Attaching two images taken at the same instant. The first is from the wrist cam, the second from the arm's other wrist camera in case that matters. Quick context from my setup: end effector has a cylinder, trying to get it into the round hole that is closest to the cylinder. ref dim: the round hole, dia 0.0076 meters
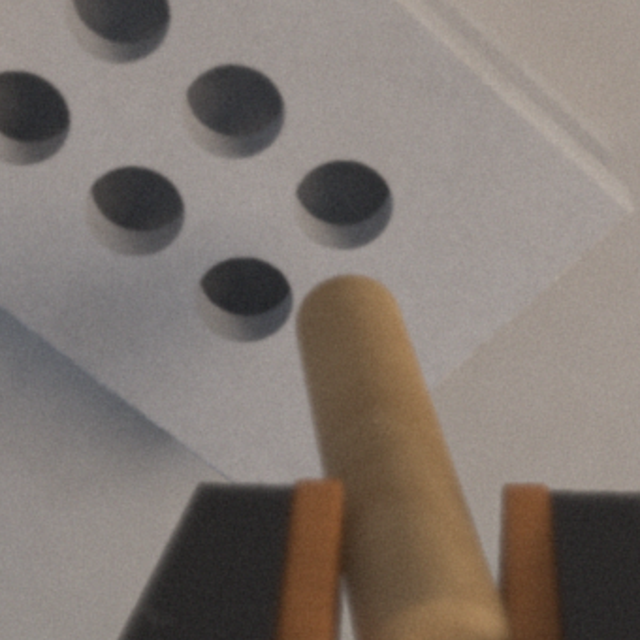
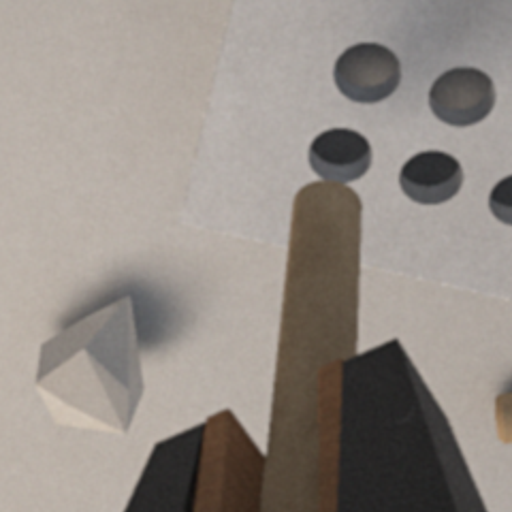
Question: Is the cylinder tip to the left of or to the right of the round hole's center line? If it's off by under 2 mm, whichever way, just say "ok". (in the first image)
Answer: ok

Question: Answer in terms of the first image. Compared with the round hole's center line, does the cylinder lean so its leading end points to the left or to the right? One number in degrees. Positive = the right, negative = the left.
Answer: -5

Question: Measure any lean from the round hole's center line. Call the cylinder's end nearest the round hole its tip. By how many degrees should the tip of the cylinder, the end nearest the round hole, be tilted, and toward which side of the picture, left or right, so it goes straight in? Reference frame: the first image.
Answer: 5° to the right

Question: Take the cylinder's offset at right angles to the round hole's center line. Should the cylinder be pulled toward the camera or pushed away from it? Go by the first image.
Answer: pulled

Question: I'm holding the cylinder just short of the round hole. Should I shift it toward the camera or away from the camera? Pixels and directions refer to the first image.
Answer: I should shift it toward the camera.

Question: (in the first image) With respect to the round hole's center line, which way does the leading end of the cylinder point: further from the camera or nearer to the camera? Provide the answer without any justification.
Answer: further

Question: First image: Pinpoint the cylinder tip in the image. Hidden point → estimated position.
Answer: (347, 319)

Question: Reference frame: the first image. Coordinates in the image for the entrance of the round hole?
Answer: (343, 205)

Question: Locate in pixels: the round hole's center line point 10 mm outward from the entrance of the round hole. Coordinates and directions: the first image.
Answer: (345, 267)

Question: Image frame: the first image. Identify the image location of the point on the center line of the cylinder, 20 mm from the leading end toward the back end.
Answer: (383, 454)

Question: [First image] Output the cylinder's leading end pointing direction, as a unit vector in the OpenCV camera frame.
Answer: [-0.12, -0.32, 0.94]

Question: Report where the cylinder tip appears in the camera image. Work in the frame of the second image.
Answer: (327, 202)

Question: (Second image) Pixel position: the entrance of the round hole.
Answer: (340, 156)

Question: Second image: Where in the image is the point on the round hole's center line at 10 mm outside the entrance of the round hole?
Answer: (339, 202)

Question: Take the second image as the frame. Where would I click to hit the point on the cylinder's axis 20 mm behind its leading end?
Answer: (317, 344)

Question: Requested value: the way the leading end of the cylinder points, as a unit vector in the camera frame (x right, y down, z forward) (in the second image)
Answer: [0.08, -0.65, 0.76]

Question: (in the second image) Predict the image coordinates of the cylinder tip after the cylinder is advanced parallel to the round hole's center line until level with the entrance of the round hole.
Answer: (329, 140)

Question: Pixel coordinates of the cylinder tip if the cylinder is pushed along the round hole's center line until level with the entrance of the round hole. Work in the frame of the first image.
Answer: (344, 234)
